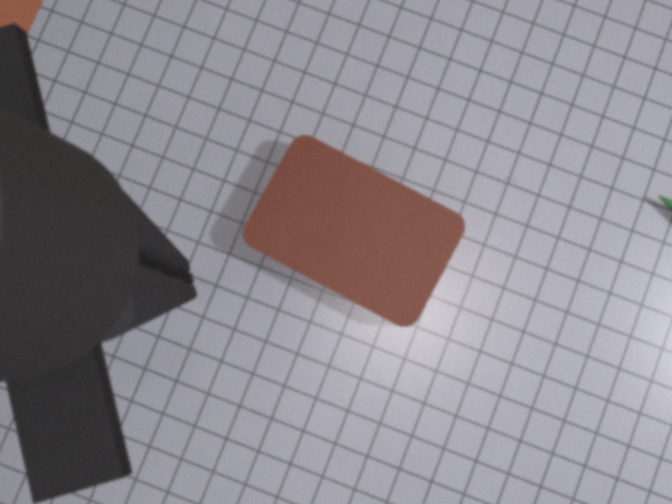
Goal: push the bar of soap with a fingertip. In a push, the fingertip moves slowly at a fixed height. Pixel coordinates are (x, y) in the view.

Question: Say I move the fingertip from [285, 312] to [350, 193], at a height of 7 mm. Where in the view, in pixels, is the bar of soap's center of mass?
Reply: [356, 233]

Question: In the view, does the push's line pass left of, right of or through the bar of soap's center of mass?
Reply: Left of it

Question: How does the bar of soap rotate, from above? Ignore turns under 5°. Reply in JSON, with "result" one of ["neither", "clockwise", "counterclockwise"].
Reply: {"result": "clockwise"}
